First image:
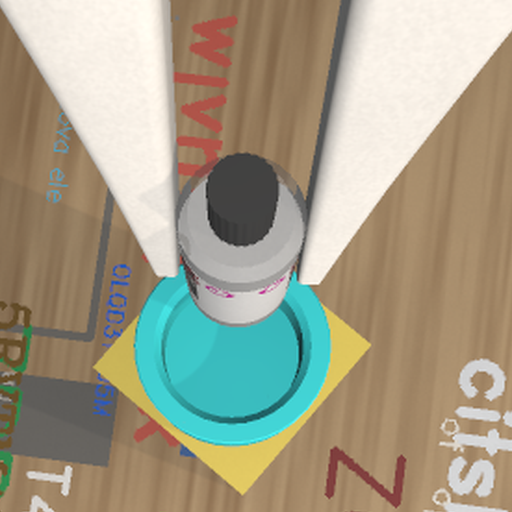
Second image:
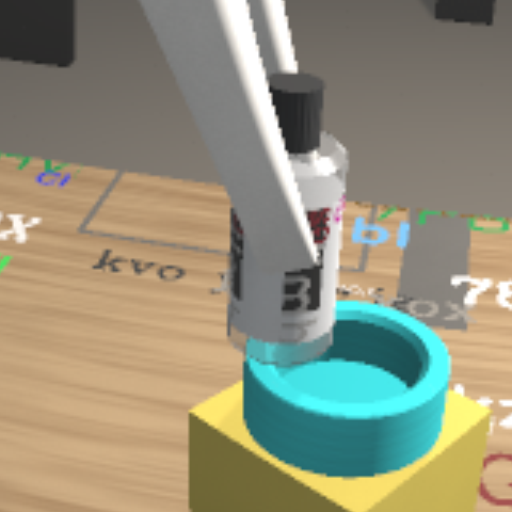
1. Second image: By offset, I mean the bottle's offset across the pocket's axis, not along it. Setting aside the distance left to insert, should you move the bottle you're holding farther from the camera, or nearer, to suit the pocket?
Nearer

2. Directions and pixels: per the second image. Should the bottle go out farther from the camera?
No

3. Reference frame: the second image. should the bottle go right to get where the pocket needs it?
yes

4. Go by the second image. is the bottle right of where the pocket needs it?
no
